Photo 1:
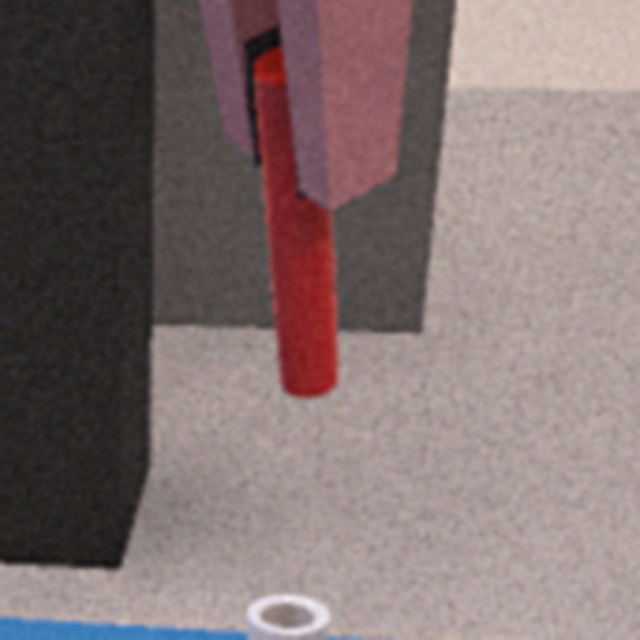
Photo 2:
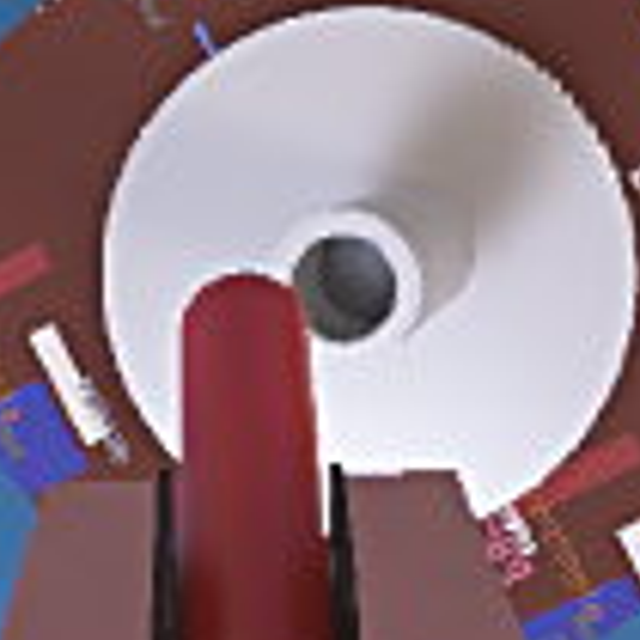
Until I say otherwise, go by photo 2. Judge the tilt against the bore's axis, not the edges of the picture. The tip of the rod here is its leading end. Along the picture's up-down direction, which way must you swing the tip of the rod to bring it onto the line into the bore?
Downward
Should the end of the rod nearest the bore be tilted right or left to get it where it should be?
right
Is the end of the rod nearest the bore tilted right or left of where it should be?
left
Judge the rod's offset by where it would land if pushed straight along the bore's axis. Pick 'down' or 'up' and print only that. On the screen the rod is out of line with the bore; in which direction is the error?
up
